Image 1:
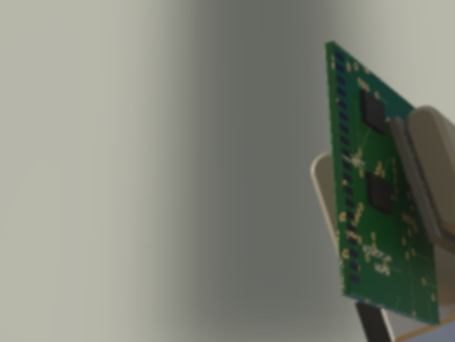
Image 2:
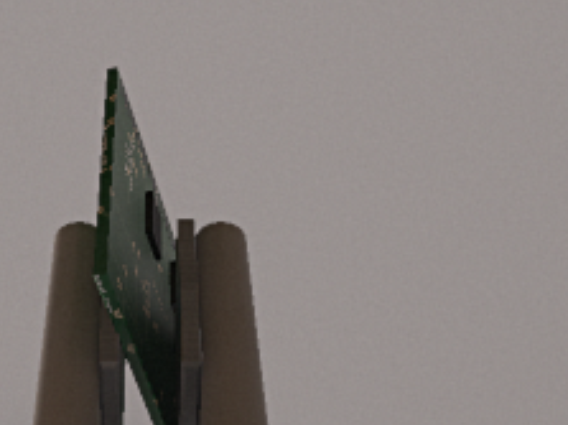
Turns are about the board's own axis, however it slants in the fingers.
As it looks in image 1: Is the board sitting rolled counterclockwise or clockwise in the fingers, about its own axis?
Clockwise
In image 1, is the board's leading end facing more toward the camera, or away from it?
Toward
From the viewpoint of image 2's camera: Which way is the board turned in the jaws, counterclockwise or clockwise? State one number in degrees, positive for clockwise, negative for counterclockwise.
-15
